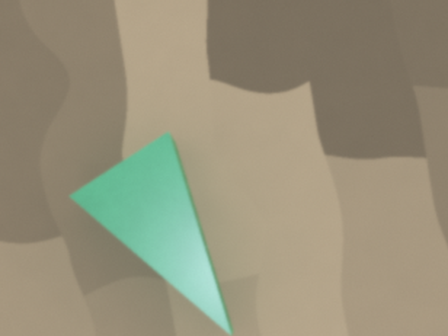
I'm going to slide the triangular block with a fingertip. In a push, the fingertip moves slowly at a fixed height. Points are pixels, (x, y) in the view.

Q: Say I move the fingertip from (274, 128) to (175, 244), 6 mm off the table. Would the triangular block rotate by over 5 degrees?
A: Yes
